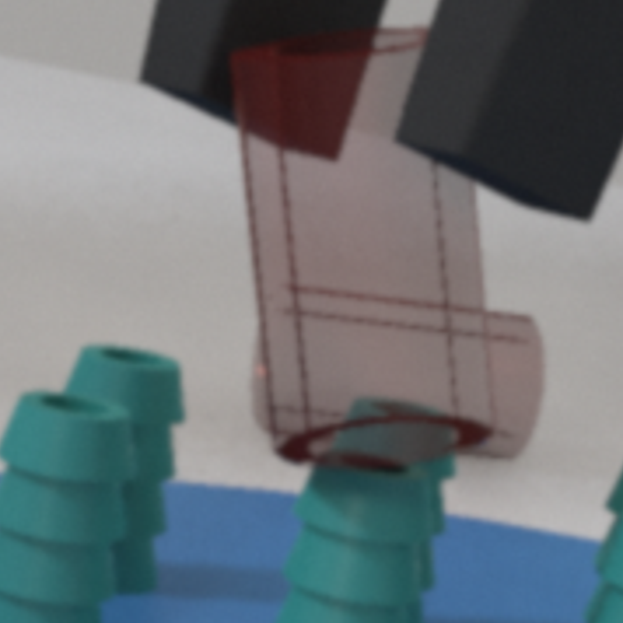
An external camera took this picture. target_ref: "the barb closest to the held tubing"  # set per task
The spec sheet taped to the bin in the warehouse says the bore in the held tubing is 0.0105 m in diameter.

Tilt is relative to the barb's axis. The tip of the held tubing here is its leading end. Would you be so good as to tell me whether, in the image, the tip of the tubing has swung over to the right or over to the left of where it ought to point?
It has swung 15° over to the right.
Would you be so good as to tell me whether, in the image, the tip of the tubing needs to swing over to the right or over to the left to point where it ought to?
It needs to swing 15° over to the left.
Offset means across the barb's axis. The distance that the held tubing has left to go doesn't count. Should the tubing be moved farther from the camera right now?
Yes
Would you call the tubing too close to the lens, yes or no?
Yes
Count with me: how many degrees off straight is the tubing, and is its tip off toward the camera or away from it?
3 degrees, away from the camera.
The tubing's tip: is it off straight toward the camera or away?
Away, by 3°.
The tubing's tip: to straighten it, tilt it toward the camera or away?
Toward, by 3°.
